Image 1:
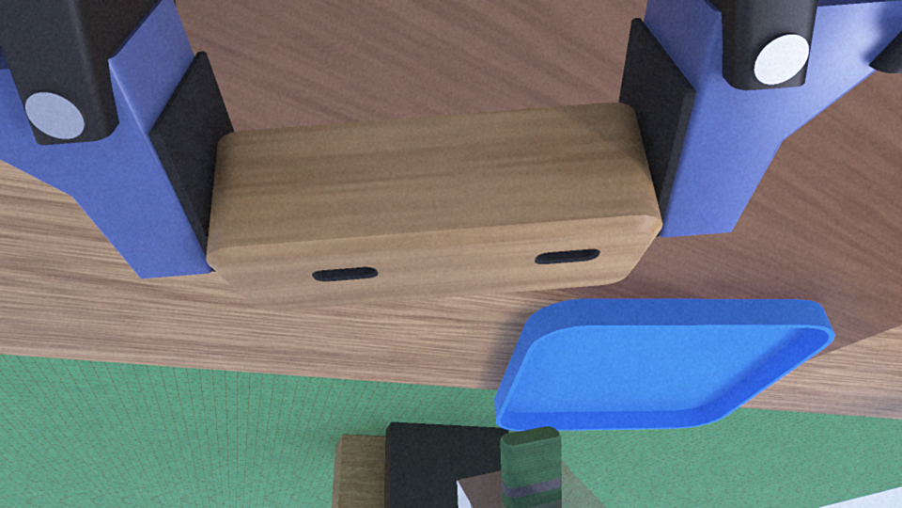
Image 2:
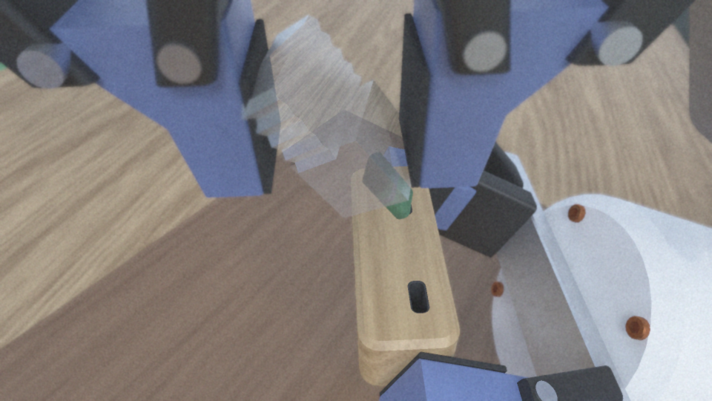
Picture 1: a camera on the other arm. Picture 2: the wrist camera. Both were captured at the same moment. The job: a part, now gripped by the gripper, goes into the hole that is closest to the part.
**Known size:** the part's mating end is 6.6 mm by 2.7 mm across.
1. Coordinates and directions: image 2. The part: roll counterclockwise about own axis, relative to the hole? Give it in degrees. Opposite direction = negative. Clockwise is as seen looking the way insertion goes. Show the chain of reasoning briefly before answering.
Across its leading end, its midline runs from [398, 206] to [411, 202]
Matched to the hole, that would run from [398, 208] to [411, 201]
So it's rolled about 17° clockwise
Final answer: -17
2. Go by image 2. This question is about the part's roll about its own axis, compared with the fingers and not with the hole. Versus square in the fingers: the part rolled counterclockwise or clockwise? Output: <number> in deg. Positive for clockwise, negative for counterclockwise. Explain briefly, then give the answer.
Across its leading end, its midline runs from [398, 206] to [411, 202]
Square in the fingers, that would run from [398, 208] to [411, 201]
So it's rolled about 17° clockwise
Final answer: 17
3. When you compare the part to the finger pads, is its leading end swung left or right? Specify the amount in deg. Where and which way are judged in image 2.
34 degrees right
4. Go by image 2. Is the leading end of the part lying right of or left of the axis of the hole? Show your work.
Leading end at [405, 204], hole at [418, 296]
Gap along the axis ≈ 19.1 mm
Pushed straight in, it lands at [400, 270]
Its miss has a component of 20.6 px left
Scale that way ≈ 5.04 px/mm
Offset = 20.6 / 5.04 = 4.1 mm
Final answer: left
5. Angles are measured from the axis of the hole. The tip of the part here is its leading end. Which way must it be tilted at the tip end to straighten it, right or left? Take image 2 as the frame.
left
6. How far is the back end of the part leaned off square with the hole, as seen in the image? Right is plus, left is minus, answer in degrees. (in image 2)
-34°
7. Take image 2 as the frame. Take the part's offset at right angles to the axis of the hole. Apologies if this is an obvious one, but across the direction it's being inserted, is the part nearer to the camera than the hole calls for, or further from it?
further
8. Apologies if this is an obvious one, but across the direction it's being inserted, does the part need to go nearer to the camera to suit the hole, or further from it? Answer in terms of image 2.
nearer
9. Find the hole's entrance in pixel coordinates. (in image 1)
[567, 256]
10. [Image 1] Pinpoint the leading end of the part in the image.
[530, 435]
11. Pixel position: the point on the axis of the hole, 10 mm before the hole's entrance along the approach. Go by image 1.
[581, 340]
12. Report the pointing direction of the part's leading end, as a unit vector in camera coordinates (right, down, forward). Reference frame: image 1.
[-0.04, -0.98, -0.19]
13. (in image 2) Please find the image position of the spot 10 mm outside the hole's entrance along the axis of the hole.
[422, 264]
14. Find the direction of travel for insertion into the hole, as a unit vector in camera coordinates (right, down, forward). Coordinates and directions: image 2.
[0.02, 0.71, 0.70]
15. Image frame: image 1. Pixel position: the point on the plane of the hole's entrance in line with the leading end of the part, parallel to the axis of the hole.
[510, 270]
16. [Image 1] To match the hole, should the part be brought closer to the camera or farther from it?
Closer
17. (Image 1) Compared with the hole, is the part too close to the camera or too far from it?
Too far
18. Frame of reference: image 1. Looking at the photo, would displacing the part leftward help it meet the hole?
No
